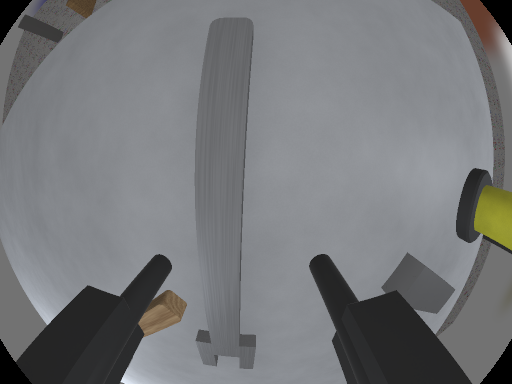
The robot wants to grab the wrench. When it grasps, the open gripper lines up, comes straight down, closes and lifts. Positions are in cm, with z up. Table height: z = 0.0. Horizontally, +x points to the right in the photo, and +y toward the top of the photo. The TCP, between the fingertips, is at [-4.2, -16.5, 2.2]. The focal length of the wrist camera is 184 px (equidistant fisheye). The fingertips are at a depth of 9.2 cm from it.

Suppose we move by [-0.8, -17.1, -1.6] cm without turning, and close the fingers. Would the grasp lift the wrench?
No.
